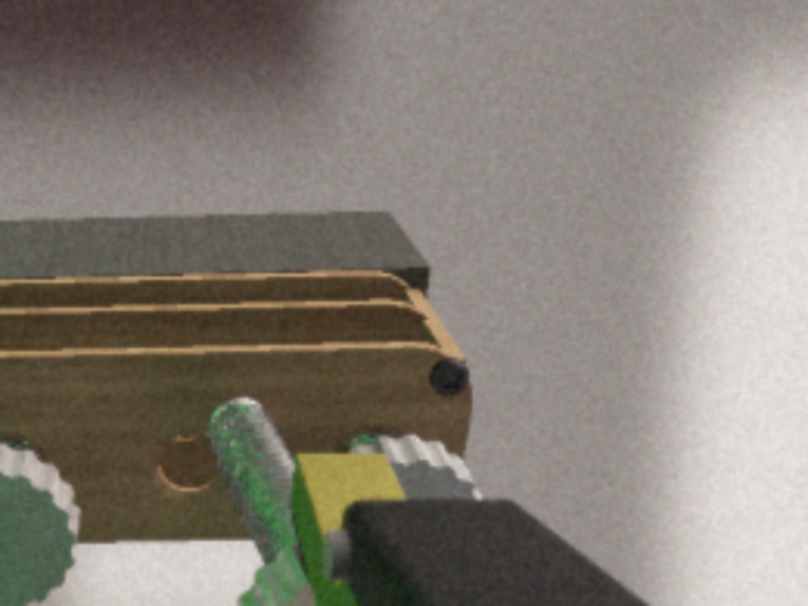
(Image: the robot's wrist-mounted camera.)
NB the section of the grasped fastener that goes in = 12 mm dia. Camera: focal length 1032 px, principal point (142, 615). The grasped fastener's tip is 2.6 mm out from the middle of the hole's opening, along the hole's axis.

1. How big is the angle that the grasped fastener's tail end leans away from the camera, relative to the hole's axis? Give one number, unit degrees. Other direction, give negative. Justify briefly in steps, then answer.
Tip at (237, 426)
30 mm back along its center line: (278, 509)
If it were straight, that would be at (251, 507)
The difference has a component of 7.0 px further from the camera
At about 5.36 px/mm, that's 7.0 / 5.36 = 1.3 mm
Its tail end leans asin(1.3 / 30) = 2° that way, so its tip points nearer to the camera
So: 2
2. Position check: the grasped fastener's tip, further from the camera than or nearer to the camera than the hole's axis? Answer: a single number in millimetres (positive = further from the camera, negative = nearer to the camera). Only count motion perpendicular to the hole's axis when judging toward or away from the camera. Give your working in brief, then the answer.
Tip at (237, 426), hole at (190, 466)
Gap along the axis ≈ 2.6 mm
Pushed straight in, it lands at (236, 420)
Its miss has a component of 38.9 px nearer to the camera
Scale that way ≈ 4.78 px/mm
Offset = 38.9 / 4.78 = 8.1 mm
So: -8.1
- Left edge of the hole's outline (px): (159, 470)
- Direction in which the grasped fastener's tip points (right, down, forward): [-0.15, -0.59, 0.79]
